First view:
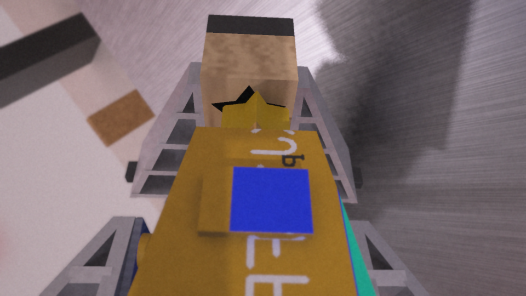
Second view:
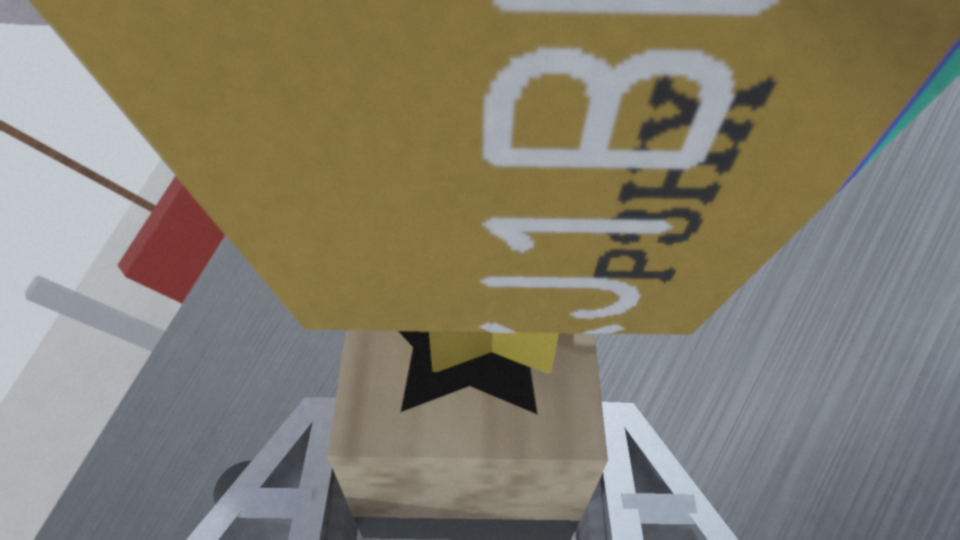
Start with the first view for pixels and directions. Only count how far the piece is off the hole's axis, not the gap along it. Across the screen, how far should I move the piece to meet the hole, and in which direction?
2 mm to the left

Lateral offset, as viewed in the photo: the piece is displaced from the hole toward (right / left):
Right

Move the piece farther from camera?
Yes

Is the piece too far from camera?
No

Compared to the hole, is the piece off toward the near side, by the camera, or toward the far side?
Toward the near side, 2 mm.
